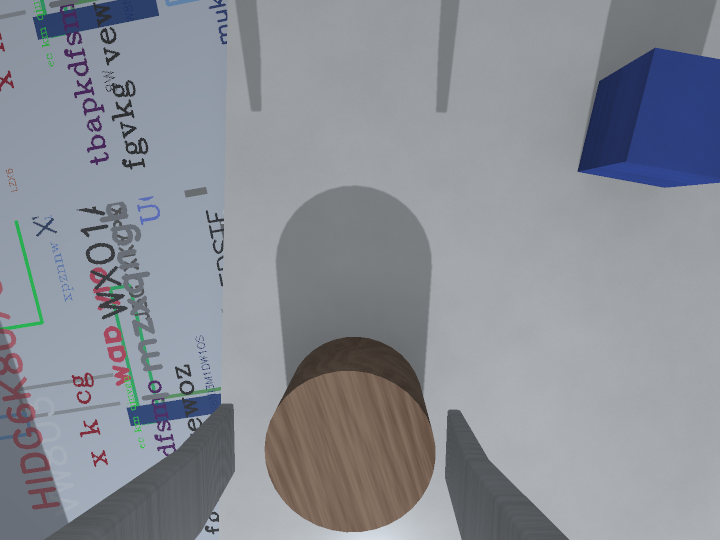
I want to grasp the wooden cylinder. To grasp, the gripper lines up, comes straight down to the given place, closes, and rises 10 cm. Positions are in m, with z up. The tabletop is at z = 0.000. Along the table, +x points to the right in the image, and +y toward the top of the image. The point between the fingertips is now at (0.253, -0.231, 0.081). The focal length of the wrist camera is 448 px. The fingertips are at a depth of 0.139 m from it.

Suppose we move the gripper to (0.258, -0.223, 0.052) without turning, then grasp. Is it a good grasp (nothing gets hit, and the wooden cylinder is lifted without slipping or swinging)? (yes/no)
no
